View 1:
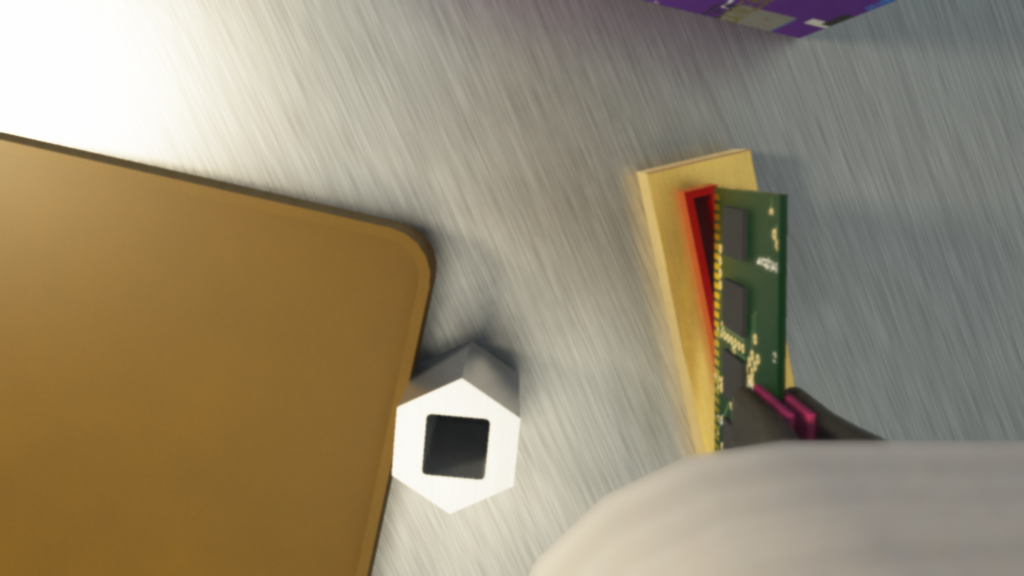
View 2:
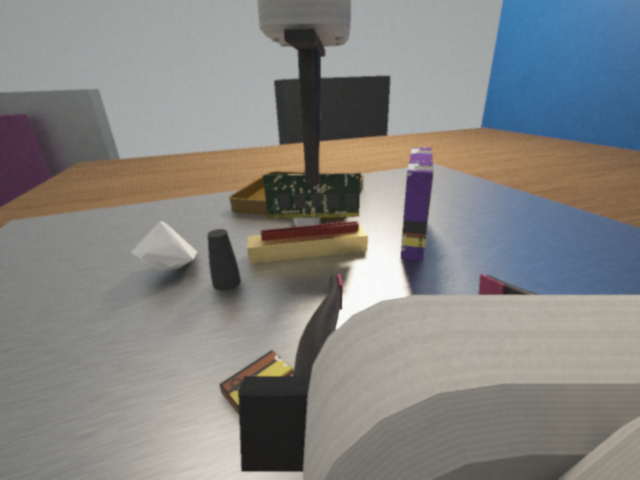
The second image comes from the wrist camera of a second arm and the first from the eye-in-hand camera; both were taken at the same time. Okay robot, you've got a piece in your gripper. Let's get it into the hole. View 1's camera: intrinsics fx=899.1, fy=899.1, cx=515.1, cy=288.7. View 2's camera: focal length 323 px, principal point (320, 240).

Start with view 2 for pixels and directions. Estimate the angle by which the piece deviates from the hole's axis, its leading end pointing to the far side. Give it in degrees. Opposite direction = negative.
3

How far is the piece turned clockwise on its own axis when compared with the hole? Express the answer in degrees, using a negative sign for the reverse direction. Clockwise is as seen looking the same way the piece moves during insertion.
11

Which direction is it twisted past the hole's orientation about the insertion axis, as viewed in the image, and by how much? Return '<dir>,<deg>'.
clockwise,11

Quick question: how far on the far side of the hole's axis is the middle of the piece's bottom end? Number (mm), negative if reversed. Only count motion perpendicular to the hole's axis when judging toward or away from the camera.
5.7

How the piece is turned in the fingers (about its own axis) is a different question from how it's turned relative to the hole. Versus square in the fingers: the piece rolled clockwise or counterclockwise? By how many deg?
Counterclockwise, 2°

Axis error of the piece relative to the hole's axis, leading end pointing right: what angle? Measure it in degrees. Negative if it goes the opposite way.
0

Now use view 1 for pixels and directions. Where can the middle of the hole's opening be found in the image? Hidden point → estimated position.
(738, 380)

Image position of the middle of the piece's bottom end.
(717, 377)

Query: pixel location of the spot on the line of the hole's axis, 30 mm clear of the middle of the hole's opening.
(779, 421)

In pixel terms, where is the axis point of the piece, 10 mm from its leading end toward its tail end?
(731, 389)

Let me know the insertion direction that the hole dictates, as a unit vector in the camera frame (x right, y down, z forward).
[0.00, -0.15, 0.99]

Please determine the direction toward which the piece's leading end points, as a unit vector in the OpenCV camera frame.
[-0.05, -0.15, 0.99]

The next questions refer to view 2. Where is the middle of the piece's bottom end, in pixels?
(313, 217)

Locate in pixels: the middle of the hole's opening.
(310, 226)

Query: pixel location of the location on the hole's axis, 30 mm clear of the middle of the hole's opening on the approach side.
(308, 193)

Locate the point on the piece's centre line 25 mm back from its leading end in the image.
(312, 190)

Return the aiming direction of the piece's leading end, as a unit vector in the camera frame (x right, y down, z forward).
[0.03, 0.88, 0.48]

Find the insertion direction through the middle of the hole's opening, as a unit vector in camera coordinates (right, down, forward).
[0.04, 0.90, 0.44]

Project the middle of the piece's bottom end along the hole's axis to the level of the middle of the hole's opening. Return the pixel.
(313, 224)

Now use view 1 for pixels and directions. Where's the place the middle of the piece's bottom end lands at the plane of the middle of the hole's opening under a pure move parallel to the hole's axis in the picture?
(711, 369)

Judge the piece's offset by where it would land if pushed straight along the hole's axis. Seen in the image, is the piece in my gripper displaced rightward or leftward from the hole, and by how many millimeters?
Leftward, 6.0 mm

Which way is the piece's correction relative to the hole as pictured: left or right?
Right

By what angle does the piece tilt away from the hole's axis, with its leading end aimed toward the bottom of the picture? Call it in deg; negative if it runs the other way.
0
